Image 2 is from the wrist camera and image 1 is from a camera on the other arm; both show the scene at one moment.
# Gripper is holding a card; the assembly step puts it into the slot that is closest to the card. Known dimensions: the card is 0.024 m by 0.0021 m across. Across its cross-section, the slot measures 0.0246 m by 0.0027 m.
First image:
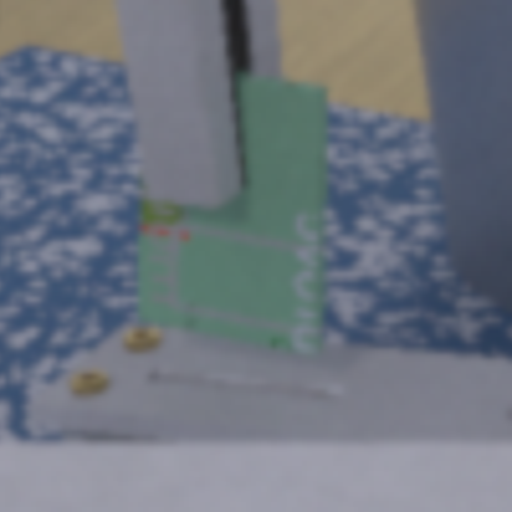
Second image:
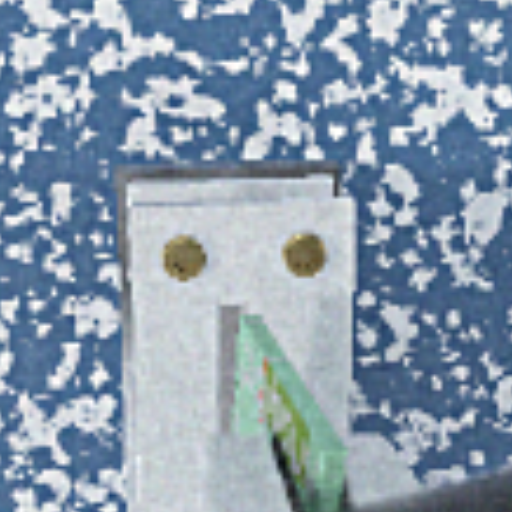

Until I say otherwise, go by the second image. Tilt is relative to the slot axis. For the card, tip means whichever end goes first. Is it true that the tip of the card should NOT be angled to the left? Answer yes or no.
yes

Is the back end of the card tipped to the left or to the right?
right

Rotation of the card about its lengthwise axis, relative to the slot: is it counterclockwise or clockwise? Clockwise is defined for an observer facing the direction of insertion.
Clockwise

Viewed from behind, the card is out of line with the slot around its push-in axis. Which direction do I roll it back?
Counterclockwise

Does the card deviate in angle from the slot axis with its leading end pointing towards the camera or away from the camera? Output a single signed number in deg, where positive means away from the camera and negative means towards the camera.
-6.0

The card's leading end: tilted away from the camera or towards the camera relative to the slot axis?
Towards

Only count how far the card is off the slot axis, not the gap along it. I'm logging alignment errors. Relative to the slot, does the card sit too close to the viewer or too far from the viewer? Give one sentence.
It sits too close to the viewer.
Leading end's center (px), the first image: (229, 336)
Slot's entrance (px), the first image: (243, 384)
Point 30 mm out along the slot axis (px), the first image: (216, 145)
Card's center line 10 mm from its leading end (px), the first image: (230, 255)
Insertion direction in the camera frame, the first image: [0.08, 0.96, 0.27]
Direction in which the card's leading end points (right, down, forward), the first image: [-0.03, 0.98, 0.20]
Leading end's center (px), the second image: (241, 420)
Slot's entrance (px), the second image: (232, 413)
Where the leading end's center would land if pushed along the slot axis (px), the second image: (236, 401)
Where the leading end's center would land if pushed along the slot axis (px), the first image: (234, 381)
